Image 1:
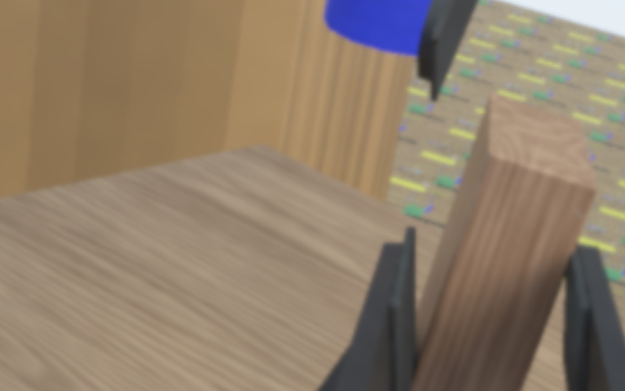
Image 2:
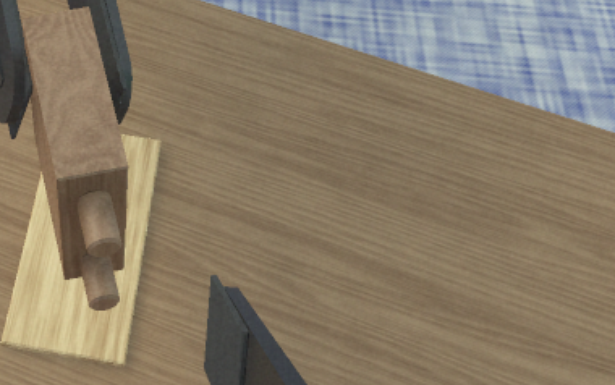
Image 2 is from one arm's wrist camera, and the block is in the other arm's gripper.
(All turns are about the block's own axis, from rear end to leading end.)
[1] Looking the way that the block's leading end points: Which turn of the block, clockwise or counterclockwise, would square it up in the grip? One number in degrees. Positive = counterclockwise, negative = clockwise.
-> 18

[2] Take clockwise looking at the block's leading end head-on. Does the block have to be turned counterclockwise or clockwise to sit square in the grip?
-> clockwise

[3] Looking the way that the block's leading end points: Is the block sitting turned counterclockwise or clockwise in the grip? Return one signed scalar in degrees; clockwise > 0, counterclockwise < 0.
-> 18

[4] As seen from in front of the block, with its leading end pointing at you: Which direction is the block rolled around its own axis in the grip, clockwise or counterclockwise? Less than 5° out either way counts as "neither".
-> counterclockwise
